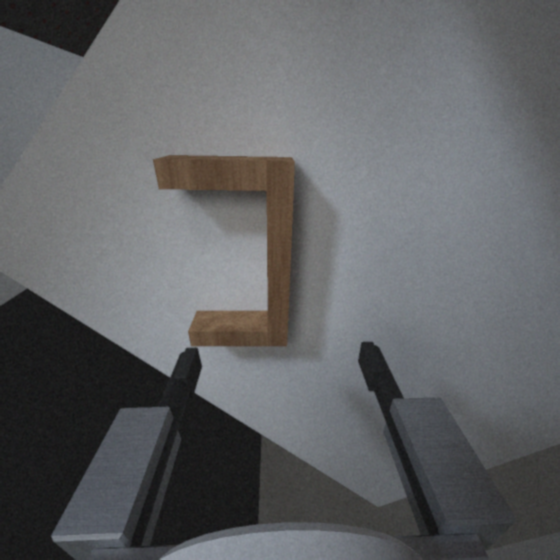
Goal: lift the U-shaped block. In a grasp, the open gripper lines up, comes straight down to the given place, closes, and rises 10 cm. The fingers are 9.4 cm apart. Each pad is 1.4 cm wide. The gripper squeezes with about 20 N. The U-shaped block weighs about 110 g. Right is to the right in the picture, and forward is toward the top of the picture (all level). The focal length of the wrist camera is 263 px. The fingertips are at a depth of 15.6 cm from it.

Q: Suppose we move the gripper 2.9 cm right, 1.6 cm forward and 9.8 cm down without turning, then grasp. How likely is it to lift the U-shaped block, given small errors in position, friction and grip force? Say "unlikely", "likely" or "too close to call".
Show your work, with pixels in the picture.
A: Open fingertips: [257, 259] and [363, 256]
Their height above the table: 0.9 cm
Way in: clear.
The fingers overlap it by 2.3 cm from their tips.
Width at the pads: 1.8 cm
Once gripped, the pads press on it head-on.
Weight: about 110 g
Center of mass: [253, 262], 2.1 cm horizontally from the middle of where it's gripped
The pads can hold that.
Answer: likely
